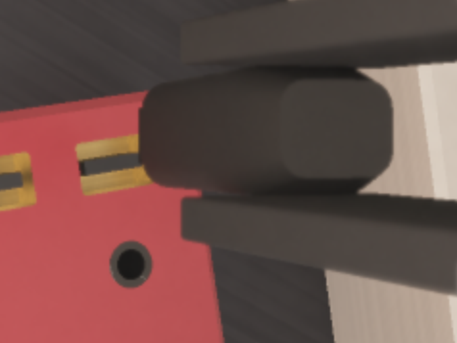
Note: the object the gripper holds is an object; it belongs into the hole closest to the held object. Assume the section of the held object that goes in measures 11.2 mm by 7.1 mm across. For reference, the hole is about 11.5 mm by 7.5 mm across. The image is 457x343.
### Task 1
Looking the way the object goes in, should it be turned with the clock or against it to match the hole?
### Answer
Against it
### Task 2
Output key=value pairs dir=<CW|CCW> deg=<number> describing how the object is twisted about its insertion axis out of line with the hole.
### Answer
dir=CW deg=8
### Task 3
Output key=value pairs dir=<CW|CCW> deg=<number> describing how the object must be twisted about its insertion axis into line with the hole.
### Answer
dir=CCW deg=8
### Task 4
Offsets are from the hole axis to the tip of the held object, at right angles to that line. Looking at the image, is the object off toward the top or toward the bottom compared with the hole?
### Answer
It's off toward the top of the image.
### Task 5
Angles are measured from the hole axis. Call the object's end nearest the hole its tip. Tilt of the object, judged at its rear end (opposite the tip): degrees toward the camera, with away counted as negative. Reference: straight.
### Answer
7°
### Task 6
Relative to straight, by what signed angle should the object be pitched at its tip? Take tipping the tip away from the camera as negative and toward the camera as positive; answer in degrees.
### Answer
+7°
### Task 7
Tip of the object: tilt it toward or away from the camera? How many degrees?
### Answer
Toward, 7°
